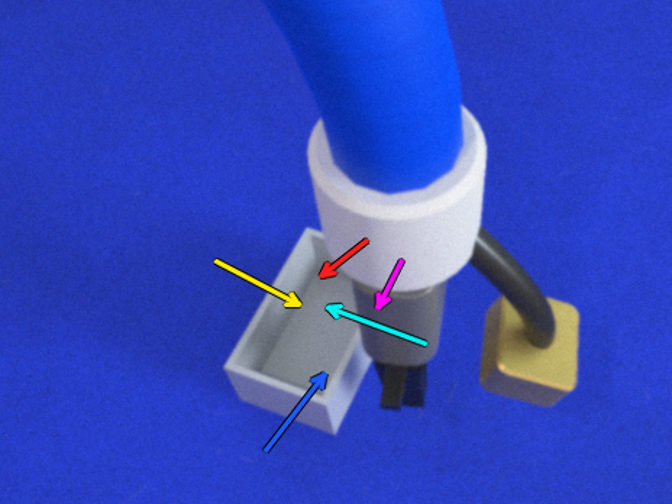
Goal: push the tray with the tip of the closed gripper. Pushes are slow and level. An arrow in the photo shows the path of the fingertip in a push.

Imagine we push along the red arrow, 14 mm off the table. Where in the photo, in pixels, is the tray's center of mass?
(321, 332)

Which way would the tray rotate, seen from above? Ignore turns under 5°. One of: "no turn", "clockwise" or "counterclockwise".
counterclockwise
